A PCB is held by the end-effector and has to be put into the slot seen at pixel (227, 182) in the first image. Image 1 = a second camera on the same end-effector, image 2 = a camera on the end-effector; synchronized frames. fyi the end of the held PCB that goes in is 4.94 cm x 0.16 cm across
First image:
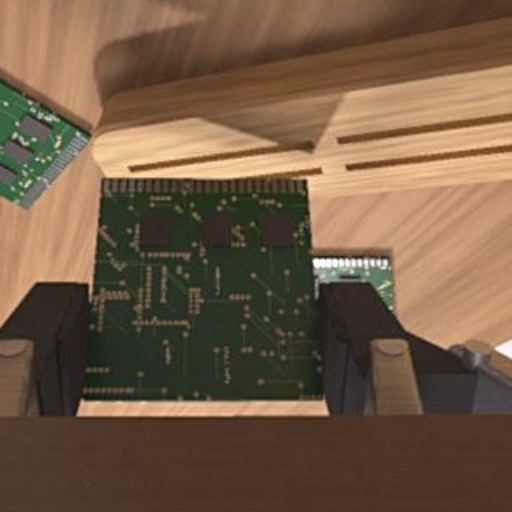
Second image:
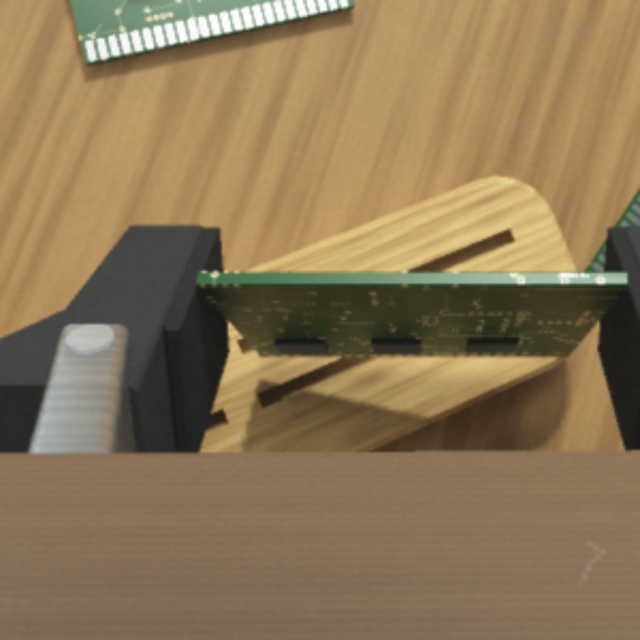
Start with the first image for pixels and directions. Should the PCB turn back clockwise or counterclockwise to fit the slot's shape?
counterclockwise
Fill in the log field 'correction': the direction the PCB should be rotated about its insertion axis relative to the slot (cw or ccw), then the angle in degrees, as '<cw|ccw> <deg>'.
ccw 23
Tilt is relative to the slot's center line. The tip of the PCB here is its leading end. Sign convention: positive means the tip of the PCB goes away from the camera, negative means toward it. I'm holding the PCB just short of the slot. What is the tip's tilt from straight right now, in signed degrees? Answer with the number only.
-11
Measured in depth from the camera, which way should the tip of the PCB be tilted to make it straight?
Away from the camera
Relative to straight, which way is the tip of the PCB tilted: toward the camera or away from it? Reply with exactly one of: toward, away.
toward
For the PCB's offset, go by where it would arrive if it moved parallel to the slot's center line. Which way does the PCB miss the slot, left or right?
left
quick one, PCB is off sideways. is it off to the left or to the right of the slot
to the left
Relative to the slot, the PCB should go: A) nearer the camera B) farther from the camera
B
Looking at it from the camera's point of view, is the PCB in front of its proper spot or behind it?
front
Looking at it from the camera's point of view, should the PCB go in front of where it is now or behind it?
behind
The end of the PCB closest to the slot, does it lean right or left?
It leans left.
